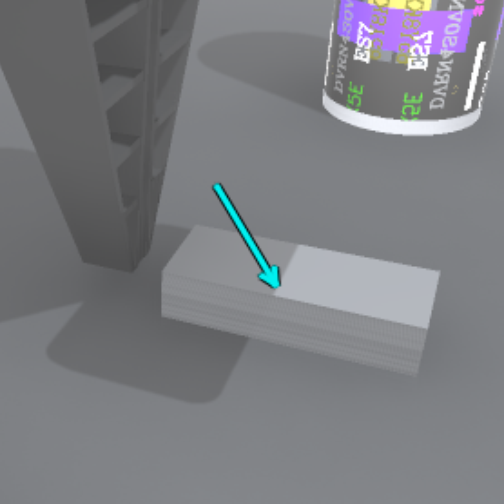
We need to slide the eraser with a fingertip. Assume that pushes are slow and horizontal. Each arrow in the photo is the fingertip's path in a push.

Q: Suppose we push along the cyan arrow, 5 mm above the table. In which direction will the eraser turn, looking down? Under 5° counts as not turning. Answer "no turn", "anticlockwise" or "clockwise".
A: anticlockwise
